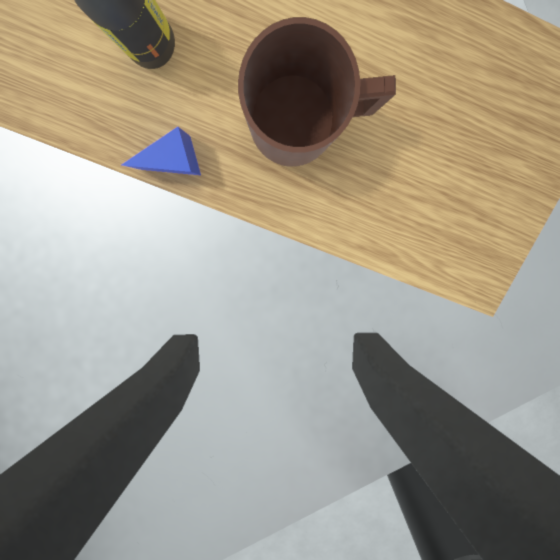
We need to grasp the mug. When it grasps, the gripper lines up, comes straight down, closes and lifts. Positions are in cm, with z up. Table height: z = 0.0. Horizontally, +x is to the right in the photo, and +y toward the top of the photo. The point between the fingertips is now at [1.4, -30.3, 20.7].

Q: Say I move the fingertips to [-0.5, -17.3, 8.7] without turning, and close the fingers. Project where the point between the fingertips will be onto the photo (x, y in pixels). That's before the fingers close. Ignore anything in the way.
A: [246, 83]

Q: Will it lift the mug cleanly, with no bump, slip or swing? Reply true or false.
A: true
